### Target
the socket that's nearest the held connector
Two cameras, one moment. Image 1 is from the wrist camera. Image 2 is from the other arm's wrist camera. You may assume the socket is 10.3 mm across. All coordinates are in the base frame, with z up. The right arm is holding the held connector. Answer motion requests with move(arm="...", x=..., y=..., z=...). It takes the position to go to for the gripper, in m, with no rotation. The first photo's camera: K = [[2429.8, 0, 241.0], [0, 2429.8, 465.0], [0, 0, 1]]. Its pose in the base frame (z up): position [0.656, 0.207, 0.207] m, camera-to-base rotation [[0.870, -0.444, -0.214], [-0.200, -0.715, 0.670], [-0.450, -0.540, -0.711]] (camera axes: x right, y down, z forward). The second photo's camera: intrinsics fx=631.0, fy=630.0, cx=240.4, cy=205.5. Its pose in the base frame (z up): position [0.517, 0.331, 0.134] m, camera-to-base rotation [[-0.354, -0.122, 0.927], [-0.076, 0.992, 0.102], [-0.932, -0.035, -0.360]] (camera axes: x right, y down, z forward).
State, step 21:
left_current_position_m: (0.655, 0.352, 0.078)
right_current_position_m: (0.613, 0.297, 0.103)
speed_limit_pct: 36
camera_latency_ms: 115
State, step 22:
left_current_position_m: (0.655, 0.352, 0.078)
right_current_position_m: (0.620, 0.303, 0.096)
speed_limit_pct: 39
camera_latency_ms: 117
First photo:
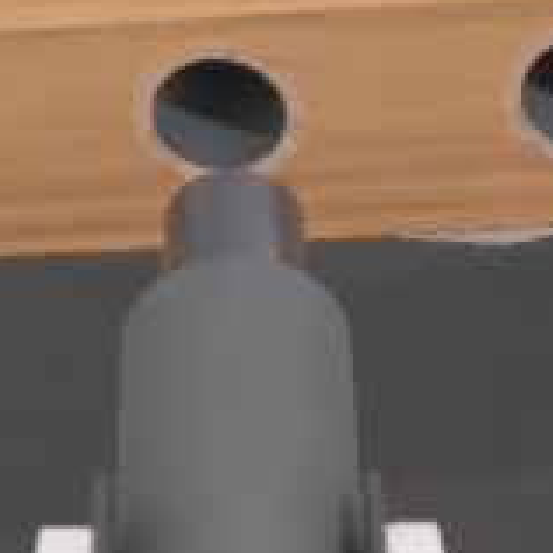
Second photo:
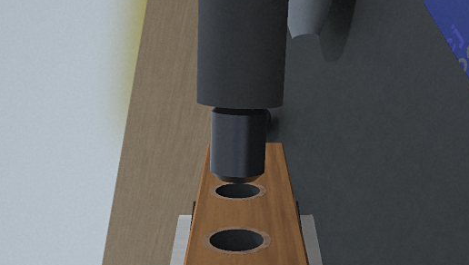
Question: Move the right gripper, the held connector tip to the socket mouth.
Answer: move(arm="right", x=0.621, y=0.315, z=0.095)
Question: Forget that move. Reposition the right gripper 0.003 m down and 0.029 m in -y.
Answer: move(arm="right", x=0.620, y=0.274, z=0.093)
